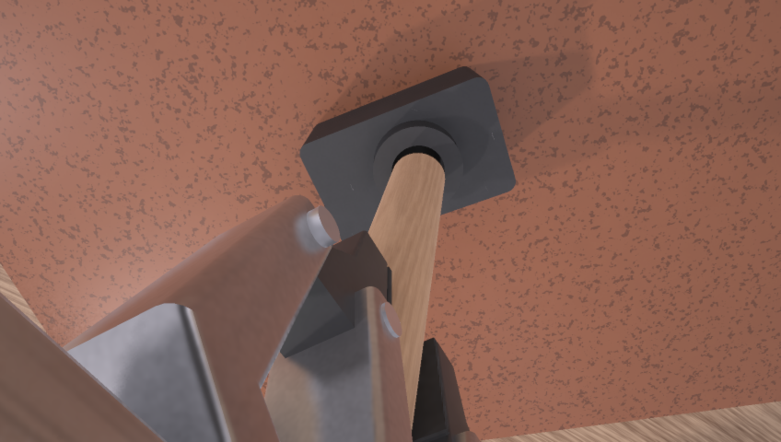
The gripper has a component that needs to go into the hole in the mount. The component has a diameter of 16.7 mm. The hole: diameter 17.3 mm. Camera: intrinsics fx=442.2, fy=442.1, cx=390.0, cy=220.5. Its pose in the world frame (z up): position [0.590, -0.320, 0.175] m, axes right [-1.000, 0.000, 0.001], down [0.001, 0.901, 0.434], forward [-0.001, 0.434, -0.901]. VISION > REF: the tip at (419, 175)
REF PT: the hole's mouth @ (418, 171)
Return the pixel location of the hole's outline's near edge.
(413, 145)
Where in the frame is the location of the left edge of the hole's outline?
(392, 175)
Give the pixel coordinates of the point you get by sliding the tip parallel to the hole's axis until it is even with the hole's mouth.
(418, 171)
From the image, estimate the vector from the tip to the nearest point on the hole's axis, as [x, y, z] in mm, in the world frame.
[0.1, -0.1, 0.0]
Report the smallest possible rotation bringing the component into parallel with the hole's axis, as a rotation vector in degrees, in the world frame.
[4, -9, 0]
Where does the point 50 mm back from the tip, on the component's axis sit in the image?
(395, 266)
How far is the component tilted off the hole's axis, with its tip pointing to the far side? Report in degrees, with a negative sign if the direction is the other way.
-2
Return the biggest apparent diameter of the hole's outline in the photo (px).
53 px
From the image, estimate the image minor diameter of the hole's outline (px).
50 px
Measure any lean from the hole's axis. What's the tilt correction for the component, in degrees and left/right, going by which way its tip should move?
10° left
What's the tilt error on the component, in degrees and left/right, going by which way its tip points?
10° right
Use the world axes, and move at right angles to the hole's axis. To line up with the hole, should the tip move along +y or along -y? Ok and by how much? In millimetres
-y, 0.1 mm
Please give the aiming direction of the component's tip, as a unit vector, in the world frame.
[-0.16, -0.07, -0.98]
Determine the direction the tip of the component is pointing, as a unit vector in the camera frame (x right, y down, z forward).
[0.16, -0.49, 0.86]
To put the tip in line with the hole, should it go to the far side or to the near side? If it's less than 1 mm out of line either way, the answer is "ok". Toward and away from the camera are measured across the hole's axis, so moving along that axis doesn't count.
ok
